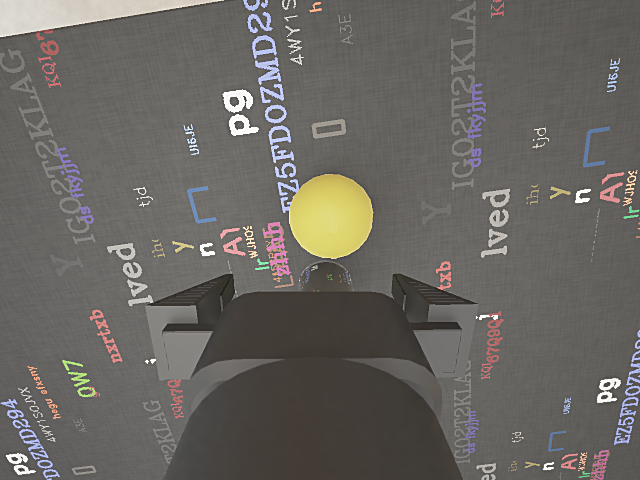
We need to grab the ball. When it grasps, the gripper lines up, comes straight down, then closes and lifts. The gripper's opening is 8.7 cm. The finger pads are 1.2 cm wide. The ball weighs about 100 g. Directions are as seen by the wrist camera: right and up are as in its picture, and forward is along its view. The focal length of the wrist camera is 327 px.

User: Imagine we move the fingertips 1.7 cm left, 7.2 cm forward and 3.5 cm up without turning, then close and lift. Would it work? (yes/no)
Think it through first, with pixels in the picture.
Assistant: Open fingertips: (237, 225) and (349, 225)
Their height above the table: 5.2 cm
Way in: a finger hits the ball at (352, 225).
Answer: no

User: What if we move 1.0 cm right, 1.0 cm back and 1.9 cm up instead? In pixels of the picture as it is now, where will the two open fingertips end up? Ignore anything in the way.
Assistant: (249, 250) and (415, 250)

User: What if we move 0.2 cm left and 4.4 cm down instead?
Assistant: (229, 363) and (387, 361)
